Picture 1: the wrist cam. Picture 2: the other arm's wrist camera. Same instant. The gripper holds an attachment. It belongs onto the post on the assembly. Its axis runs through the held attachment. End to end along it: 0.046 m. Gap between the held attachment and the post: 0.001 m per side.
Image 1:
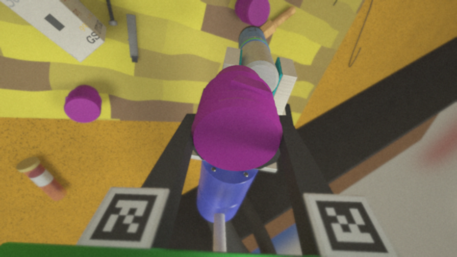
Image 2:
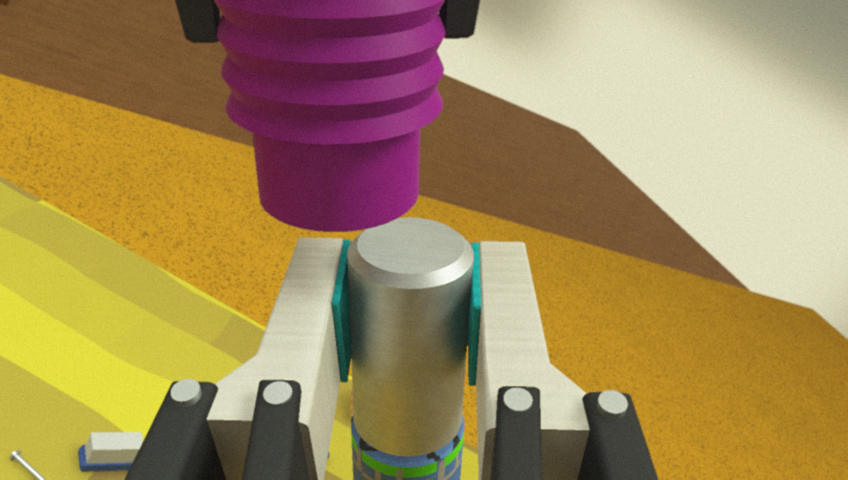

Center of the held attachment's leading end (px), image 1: [237, 89]
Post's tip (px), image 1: [258, 81]
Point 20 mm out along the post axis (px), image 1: [261, 97]
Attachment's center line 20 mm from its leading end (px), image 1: [236, 107]
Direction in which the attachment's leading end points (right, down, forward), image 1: [0.05, -0.62, 0.78]
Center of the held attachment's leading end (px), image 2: [339, 193]
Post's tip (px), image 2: [410, 243]
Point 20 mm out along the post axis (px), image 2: [412, 152]
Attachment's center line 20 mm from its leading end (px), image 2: [335, 90]
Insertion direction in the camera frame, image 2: [-0.02, 0.86, 0.52]
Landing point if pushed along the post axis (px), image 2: [342, 247]
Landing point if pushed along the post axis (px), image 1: [237, 80]
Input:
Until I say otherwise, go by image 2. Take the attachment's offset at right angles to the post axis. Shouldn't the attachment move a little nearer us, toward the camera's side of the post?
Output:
No
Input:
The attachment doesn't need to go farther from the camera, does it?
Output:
Yes, it does.
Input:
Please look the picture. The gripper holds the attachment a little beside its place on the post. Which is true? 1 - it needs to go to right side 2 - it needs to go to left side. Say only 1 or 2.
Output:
1
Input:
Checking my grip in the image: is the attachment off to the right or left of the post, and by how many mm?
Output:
Left, 14 mm
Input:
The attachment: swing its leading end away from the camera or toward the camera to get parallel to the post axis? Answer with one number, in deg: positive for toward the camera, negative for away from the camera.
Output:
0.0
